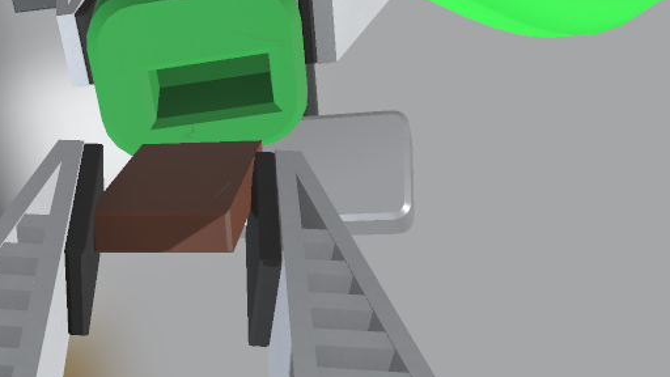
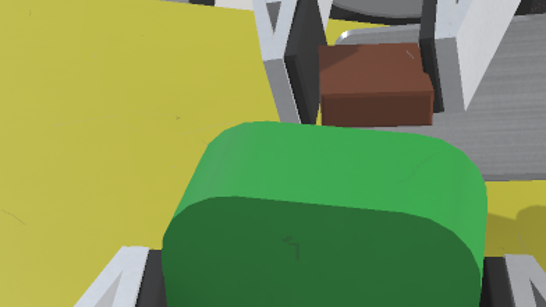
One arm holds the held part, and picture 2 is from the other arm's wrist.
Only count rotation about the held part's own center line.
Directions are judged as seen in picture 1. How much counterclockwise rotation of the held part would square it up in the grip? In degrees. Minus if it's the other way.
-9
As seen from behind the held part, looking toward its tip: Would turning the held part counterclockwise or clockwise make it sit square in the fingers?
clockwise
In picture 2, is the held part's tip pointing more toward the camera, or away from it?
toward
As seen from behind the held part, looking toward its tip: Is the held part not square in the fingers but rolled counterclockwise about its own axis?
yes
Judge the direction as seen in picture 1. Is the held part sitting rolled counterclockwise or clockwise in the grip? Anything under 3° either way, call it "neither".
counterclockwise
